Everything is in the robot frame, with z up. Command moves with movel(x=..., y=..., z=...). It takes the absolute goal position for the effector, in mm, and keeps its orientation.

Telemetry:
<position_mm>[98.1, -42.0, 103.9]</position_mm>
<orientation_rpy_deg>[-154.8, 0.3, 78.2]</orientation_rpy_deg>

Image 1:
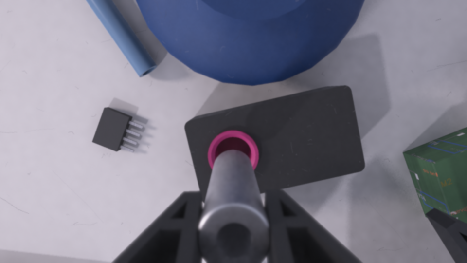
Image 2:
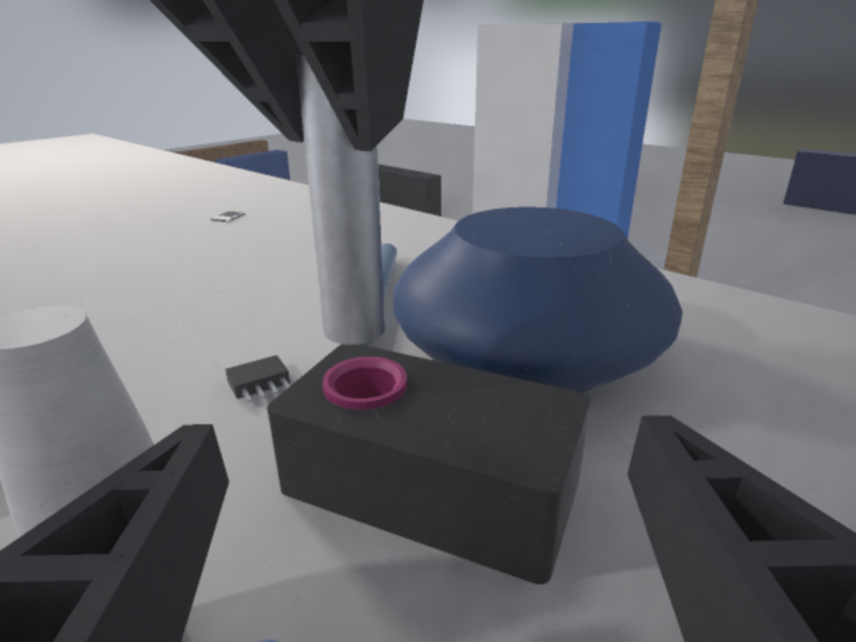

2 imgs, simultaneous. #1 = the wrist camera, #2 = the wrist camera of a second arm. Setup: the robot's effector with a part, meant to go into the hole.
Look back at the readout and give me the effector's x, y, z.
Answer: [98.1, -42.0, 103.9]
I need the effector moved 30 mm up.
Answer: movel(x=98.1, y=-42.0, z=133.9)
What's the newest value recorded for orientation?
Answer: [-154.8, 0.3, 78.2]
